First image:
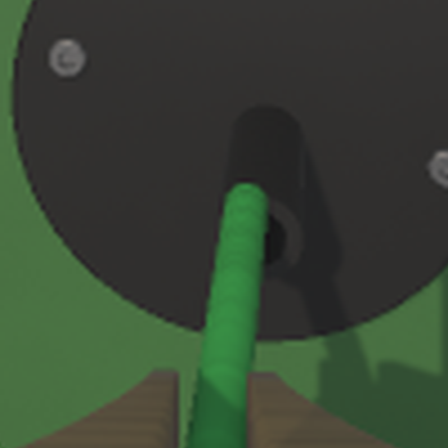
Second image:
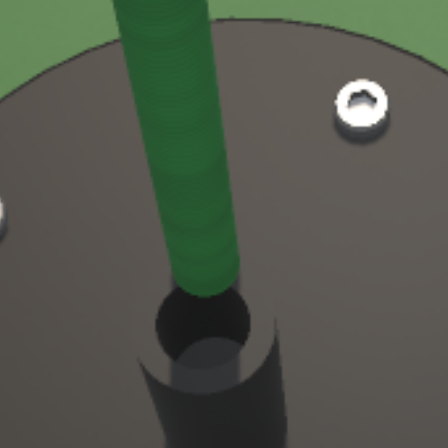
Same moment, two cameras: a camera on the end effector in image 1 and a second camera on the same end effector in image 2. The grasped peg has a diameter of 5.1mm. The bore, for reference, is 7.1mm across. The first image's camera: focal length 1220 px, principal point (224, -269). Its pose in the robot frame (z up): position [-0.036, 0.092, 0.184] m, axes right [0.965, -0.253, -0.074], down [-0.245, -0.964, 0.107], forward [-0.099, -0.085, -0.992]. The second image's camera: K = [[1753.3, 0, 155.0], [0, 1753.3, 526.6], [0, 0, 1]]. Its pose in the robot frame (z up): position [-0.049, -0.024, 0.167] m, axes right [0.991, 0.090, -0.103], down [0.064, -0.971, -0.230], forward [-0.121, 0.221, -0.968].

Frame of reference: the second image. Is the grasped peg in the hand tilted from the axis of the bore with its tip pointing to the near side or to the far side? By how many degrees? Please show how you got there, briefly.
Tip at (205, 264)
30 mm back along its center line: (170, 57)
If it were straight, that would be at (166, 70)
The difference has a component of 11.9 px to the far side
At about 15.58 px/mm, that's 11.9 / 15.58 = 0.8 mm
Its back end leans asin(0.8 / 30) = 2° that way, so its tip points to the near side
So: 2 deg to the near side
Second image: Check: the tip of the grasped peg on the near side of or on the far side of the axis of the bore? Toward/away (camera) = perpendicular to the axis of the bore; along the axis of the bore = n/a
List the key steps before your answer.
The second image: tip at (205, 264), bore at (203, 324)
The first image: tip at (246, 204), bore at (257, 239)
Let g be the gap along the axis, d the offset away from the second image's camera, and s the offset to the right in the second image
s ≈ 1.1 mm
In the second image it looks 4.3 mm out along the axis: 0.35 g + 0.94 d - 0.01 s = 4.3
In the first image it looks -3.7 mm out along the axis: 0.48 g - 0.71 d - 0.51 s = -3.7
Solving: g = 0.2 mm, d = 4.5 mm
So: far side
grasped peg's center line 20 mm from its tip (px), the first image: (235, 293)
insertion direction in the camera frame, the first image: [0.07, -0.11, 0.99]
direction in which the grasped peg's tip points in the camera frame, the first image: [0.08, -0.08, 0.99]
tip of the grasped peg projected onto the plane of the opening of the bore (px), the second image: (205, 265)
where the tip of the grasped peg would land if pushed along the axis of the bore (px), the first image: (246, 203)
